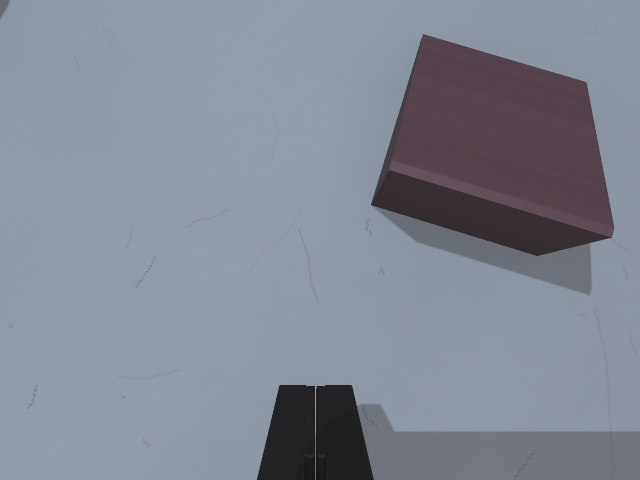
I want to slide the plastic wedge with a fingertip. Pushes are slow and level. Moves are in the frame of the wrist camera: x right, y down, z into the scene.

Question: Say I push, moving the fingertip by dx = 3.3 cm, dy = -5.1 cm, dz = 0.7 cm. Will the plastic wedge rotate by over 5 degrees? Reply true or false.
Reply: false
